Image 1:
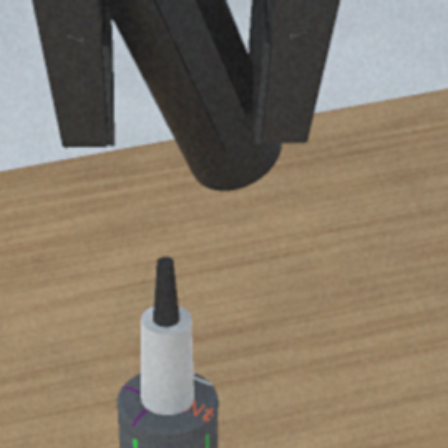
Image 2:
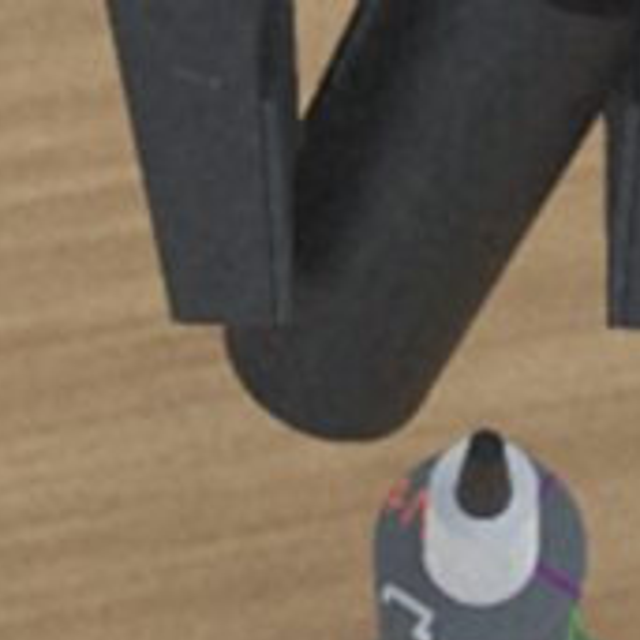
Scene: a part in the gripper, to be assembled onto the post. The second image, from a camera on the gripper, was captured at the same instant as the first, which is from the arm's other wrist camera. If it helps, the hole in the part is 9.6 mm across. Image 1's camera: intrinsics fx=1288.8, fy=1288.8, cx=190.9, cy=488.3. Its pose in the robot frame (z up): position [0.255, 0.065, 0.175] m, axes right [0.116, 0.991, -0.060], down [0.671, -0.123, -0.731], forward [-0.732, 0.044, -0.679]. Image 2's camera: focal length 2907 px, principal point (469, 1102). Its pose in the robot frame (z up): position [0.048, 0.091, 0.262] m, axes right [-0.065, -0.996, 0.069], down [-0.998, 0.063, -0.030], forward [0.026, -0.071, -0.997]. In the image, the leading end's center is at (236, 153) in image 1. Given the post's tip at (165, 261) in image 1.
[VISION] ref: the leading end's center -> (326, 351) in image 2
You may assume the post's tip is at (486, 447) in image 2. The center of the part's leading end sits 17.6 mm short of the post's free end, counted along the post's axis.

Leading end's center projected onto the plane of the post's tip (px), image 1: (233, 261)
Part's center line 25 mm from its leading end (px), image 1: (173, 17)

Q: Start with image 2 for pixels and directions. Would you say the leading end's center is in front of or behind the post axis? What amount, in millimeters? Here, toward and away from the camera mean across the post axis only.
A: Behind, 0.8 mm

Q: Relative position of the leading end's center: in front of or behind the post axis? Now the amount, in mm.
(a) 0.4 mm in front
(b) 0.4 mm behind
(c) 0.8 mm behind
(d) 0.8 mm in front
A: c
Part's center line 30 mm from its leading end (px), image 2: (508, 17)
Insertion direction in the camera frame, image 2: [-0.01, 0.07, 1.00]
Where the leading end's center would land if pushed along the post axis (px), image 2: (336, 438)

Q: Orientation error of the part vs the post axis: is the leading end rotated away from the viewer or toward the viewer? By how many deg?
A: Toward, 17 deg

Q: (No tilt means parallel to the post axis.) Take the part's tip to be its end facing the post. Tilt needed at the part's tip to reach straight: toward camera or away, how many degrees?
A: Away, 17°
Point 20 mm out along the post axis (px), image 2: (491, 347)
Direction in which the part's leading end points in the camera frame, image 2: [-0.35, 0.34, 0.87]
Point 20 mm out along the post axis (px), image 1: (163, 137)

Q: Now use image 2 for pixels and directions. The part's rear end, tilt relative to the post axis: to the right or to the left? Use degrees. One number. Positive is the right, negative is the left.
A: 21

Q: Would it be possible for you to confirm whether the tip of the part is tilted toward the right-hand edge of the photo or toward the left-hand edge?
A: It is tilted toward the left-hand edge.
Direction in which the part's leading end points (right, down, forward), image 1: [0.33, 0.42, 0.84]
